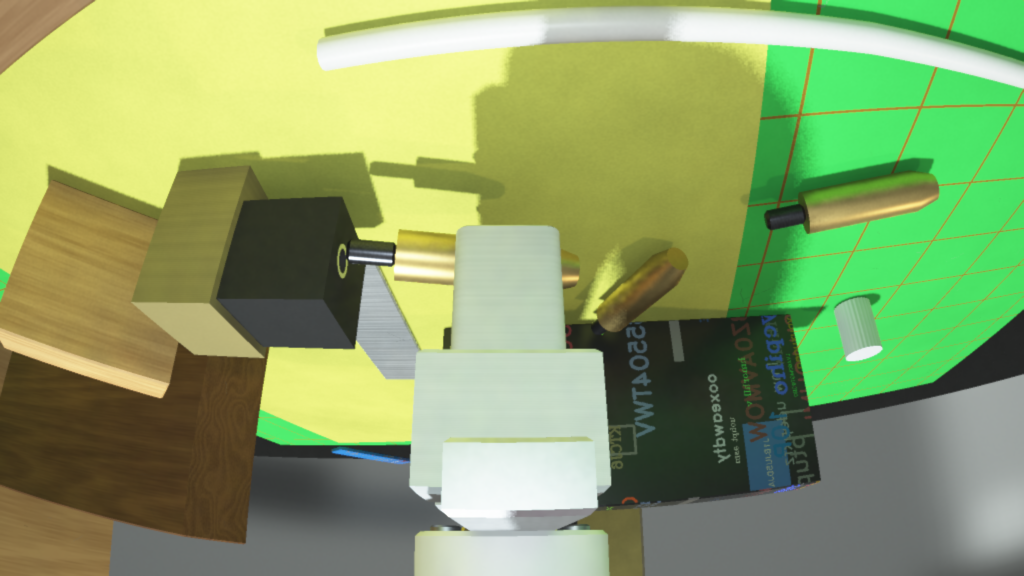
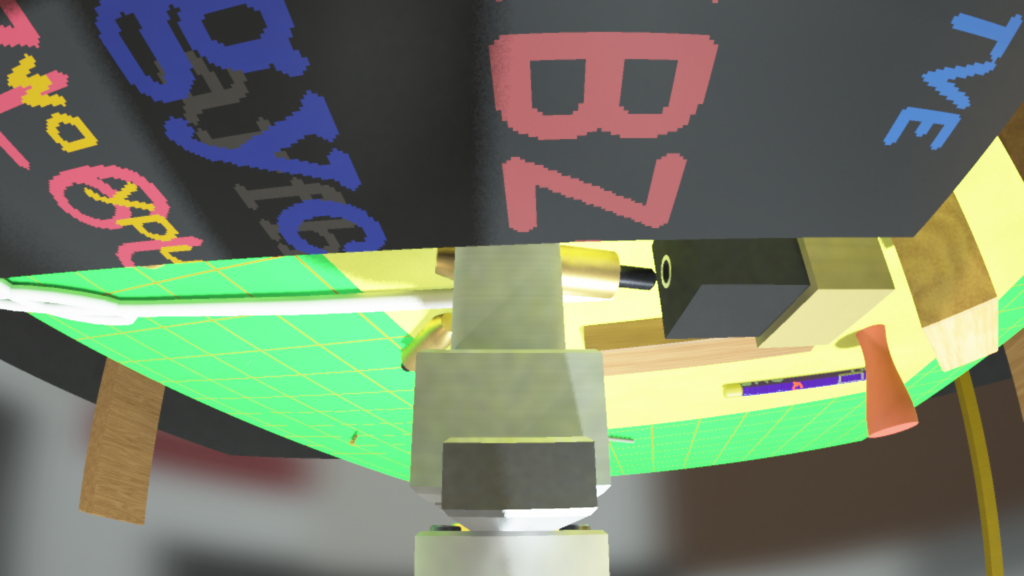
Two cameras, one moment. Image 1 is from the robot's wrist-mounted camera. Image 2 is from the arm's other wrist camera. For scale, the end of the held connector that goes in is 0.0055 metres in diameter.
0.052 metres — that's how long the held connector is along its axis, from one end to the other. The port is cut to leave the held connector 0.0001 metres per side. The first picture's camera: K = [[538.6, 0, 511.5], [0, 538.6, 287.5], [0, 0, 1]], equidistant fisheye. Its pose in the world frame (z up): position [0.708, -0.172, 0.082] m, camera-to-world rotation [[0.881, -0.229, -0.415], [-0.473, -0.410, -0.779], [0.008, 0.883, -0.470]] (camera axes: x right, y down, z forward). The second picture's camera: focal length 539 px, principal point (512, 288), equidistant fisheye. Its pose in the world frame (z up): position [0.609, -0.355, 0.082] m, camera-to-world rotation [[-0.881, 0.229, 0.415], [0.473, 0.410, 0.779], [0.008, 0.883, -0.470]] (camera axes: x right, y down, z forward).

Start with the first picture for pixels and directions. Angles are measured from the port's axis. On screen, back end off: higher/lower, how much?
Lower, 5°
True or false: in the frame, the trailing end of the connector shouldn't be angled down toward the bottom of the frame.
True
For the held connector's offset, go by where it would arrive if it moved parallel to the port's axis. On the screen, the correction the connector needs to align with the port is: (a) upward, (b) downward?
(b) downward
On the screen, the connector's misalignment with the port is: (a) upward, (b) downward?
(a) upward
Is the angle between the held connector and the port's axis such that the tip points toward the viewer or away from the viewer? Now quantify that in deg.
Toward, 9°
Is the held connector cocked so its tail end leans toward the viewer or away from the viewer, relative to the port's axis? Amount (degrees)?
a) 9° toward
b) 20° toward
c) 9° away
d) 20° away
c
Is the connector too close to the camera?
Yes.
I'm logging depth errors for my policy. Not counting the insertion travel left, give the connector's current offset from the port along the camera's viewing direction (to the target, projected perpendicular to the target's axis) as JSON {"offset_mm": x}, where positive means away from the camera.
{"offset_mm": -3.5}
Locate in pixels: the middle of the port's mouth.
(342, 261)
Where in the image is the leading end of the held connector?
(347, 250)
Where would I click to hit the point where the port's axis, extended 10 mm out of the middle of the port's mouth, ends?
(384, 260)
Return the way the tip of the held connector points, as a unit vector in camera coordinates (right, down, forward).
[-0.98, -0.08, -0.19]
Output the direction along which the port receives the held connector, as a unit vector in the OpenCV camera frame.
[-1.00, 0.00, -0.02]
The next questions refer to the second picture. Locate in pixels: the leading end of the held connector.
(652, 279)
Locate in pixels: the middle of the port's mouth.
(666, 271)
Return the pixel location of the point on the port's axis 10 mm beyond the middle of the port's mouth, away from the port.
(625, 271)
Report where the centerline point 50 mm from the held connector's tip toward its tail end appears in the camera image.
(444, 257)
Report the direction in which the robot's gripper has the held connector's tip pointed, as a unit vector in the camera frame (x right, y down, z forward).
[0.98, 0.09, 0.18]
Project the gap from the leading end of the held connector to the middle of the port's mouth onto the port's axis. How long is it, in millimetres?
2.2 mm
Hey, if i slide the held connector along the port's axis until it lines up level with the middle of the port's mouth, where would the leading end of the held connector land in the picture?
(661, 279)
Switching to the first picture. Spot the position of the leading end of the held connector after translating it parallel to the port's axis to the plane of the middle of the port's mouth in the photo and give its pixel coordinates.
(337, 250)
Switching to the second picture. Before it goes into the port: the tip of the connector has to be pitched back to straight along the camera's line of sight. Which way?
Toward the lens
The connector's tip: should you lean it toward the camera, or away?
toward
